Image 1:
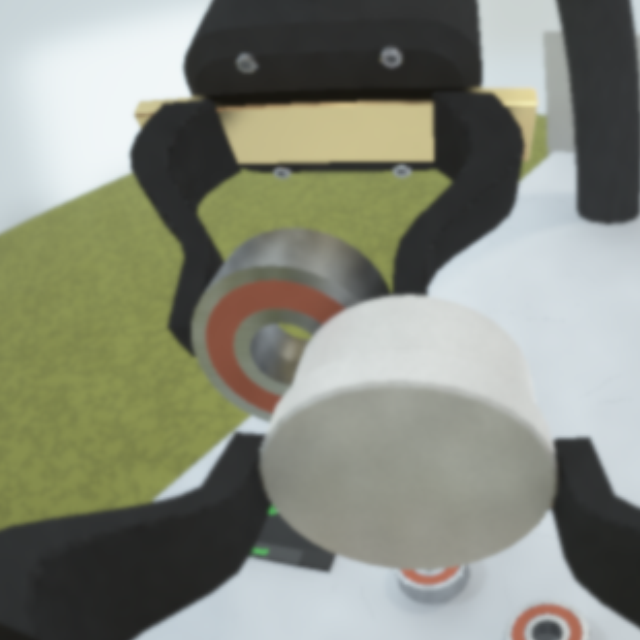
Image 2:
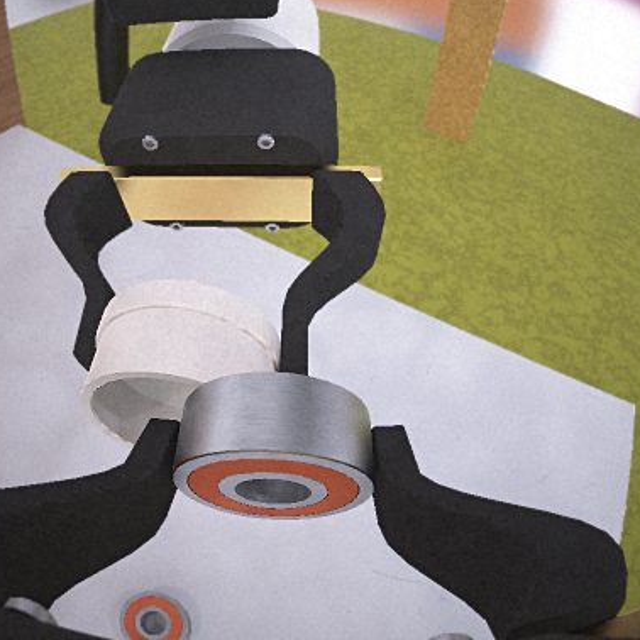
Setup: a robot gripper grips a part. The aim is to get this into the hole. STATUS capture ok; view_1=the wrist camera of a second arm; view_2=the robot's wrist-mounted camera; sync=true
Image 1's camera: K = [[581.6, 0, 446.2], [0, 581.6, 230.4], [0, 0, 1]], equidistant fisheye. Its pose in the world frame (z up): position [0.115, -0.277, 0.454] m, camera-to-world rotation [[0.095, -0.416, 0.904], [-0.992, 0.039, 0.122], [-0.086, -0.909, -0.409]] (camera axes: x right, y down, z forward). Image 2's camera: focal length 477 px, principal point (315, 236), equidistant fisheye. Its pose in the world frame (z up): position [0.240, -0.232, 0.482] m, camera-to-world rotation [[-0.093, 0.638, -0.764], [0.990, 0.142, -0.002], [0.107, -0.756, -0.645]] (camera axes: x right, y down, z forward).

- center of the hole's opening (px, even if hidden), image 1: (414, 394)
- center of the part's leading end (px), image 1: (287, 355)
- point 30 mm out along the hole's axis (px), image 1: (420, 307)
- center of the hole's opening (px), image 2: (174, 426)
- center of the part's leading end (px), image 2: (276, 423)
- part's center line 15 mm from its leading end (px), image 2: (272, 491)
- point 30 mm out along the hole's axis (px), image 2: (152, 554)
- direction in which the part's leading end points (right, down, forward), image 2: [0.00, -0.64, 0.77]
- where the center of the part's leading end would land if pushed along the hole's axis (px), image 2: (276, 416)
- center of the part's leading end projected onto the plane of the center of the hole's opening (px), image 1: (285, 361)
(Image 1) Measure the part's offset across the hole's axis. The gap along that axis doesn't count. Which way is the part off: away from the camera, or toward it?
toward
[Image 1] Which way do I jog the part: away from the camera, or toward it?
away
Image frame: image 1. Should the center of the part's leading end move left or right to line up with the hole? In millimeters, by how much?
right, 24 mm
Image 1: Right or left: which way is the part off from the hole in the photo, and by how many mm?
Left, 24 mm
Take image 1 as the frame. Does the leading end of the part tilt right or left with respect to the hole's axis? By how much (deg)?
0 degrees
